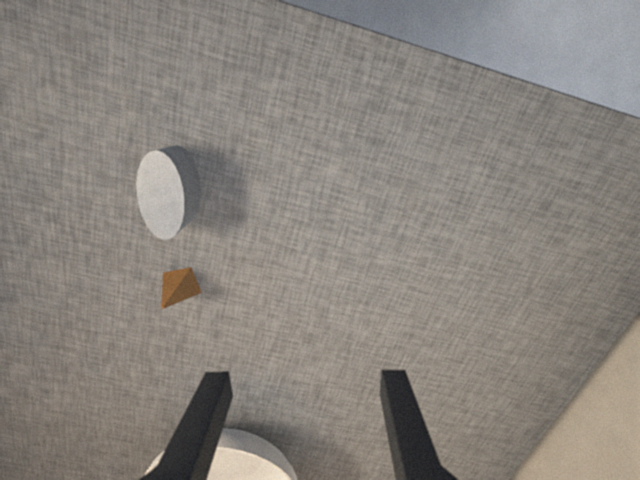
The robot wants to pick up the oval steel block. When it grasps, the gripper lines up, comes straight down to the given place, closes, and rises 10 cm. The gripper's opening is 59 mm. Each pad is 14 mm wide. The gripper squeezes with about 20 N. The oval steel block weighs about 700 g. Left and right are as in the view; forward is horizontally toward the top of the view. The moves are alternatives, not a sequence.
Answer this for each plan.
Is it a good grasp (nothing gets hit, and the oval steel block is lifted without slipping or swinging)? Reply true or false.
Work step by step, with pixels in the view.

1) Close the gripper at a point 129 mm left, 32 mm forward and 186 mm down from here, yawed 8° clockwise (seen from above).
Open fingertips: (138, 186) and (205, 193)
Their height above the table: 18 mm
Way in: clear.
The fingers overlap it by 21 mm from their tips.
Width at the pads: 38 mm
Once gripped, the pads press on it head-on.
Weight: about 700 g
Center of mass: (170, 191), 1 mm horizontally from the middle of where it's gripped
The pads can hold that.
Answer: true

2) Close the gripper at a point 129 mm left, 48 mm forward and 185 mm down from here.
Open fingertips: (133, 173) and (200, 171)
Their height above the table: 19 mm
Way in: clear.
The fingers overlap it by 19 mm from their tips.
Width at the pads: 37 mm
Once gripped, the pads press on it about 10° from head-on.
Weight: about 700 g
Center of mass: (170, 191), 17 mm horizontally from the middle of where it's gripped
The pads can hold that.
Answer: true

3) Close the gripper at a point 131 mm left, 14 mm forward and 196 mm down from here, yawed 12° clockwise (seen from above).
Open fingertips: (144, 201) and (208, 212)
Their height above the table: 8 mm
Way in: clear.
The fingers overlap it by 30 mm from their tips.
Width at the pads: 36 mm
Once gripped, the pads press on it about 10° from head-on.
Weight: about 700 g
Center of mass: (170, 191), 17 mm horizontally from the middle of where it's gripped
The pads can hold that.
Answer: true

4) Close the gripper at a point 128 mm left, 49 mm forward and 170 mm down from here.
Open fingertips: (124, 175) and (195, 173)
Their height above the table: 34 mm
Way in: clear.
The fingers overlap it by 4 mm from their tips.
Width at the pads: 36 mm
Once gripped, the pads press on it about 10° from head-on.
Weight: about 700 g
Center of mass: (170, 191), 18 mm horizontally from the middle of where it's gripped
The pads can hold that.
Answer: true

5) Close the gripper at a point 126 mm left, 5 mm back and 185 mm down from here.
Open fingertips: (149, 230) and (212, 229)
Their height above the table: 19 mm
Way in: clear.
The fingers overlap it by 19 mm from their tips.
They meet a corner or a slope.
That's too steep for friction to hold.
Answer: false

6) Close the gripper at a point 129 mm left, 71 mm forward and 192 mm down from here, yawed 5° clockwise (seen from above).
Open fingertips: (133, 143) and (201, 146)
Their height above the table: 12 mm
Way in: clear.
The fingers overlap it by 27 mm from their tips.
They meet a corner or a slope.
That's too steep for friction to hold.
Answer: false

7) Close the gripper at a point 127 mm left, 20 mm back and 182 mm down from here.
Open fingertips: (149, 246) and (211, 245)
Their height above the table: 22 mm
Way in: clear.
Between the pads: nothing. They close 7 mm to the side of it.
Answer: false

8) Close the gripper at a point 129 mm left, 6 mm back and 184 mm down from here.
Open fingertips: (146, 232) and (209, 231)
Their height above the table: 20 mm
Way in: clear.
The fingers overlap it by 18 mm from their tips.
They meet a corner or a slope.
That's too steep for friction to hold.
Answer: false
